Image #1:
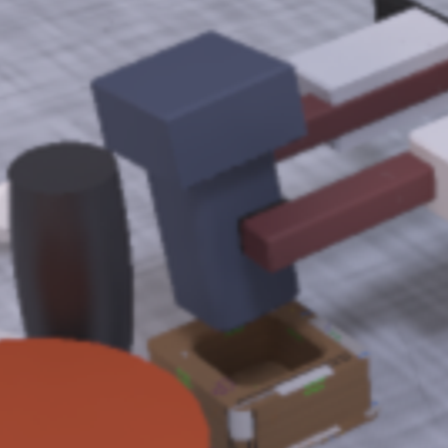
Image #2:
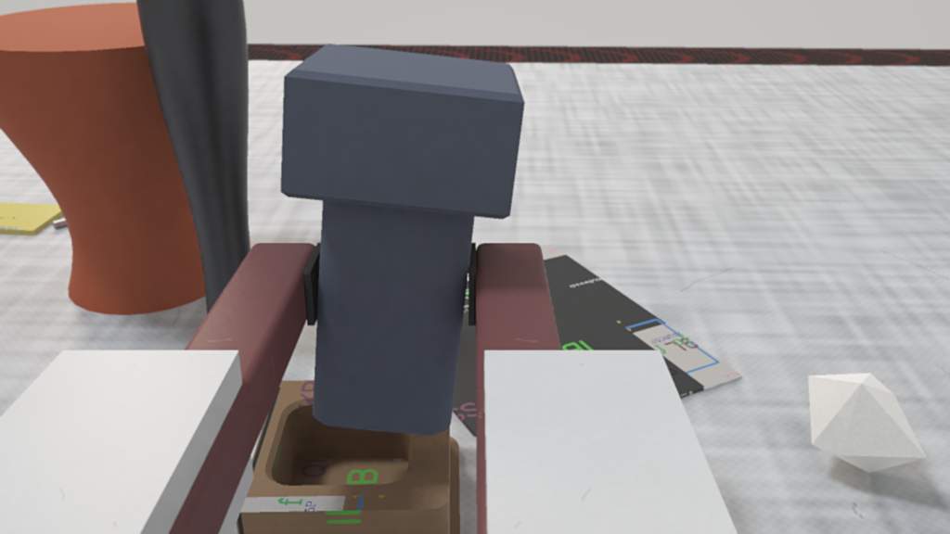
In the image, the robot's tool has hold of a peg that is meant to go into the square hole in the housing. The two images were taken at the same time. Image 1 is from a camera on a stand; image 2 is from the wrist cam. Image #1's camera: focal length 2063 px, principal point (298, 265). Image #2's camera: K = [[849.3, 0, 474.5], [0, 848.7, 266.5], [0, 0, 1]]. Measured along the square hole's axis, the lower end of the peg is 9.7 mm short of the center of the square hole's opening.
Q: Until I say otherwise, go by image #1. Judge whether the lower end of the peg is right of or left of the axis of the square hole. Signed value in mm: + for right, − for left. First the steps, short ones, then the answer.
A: Lower end at (237, 299), square hole at (257, 347)
Gap along the axis ≈ 9.7 mm
Pushed straight in, it lands at (239, 331)
Its miss has a component of 17.4 px left
Scale that way ≈ 4.05 px/mm
Offset = 17.4 / 4.05 = 4.3 mm
Answer: -4.3
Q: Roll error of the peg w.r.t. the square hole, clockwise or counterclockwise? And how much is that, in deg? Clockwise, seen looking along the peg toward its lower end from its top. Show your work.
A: Across its lower end, its midline runs from (198, 318) to (276, 280)
Matched to the square hole, that would run from (199, 318) to (275, 279)
So it's rolled about 1° clockwise
Answer: clockwise, 1°
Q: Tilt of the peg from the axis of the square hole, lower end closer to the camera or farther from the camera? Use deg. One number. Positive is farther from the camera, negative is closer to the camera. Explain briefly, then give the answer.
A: Lower end at (237, 299)
50 mm back along its center line: (200, 118)
If it were straight, that would be at (228, 119)
The difference has a component of 4.3 px farther from the camera
At about 1.94 px/mm, that's 4.3 / 1.94 = 2.2 mm
Its top leans asin(2.2 / 50) = 3° that way, so its lower end points closer to the camera
Answer: -3
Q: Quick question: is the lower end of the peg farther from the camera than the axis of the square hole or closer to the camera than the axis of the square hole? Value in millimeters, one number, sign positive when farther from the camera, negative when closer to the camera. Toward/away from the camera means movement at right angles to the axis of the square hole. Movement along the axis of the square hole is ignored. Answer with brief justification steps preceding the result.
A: Image #1: lower end at (237, 299), square hole at (257, 347)
Image #2: lower end at (385, 397), square hole at (344, 438)
Let g be the gap along the axis, d the offset away from image #1's camera, and s the offset to the right in image #1
s ≈ -4.3 mm
In image #1 it looks 12.2 mm out along the axis: 0.83 g + 0.55 d = 12.2
In image #2 it looks 6.6 mm out along the axis: 0.8 g - 0.41 d - 0.44 s = 6.6
Solving: g = 9.7 mm, d = 7.5 mm
Answer: +7.5
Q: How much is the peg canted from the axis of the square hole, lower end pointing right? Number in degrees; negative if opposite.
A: +8
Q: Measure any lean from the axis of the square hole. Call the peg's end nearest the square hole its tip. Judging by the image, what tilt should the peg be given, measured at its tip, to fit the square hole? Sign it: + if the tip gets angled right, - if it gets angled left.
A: -8°
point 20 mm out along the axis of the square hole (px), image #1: (254, 278)
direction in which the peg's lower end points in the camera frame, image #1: [0.16, 0.86, 0.48]
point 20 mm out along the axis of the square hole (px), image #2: (337, 350)
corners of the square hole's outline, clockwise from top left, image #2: (289, 401), (412, 399), (406, 480), (265, 482)
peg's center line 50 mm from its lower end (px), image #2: (407, 139)
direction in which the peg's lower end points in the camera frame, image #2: [-0.11, 0.93, 0.36]
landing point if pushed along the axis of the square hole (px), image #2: (388, 439)
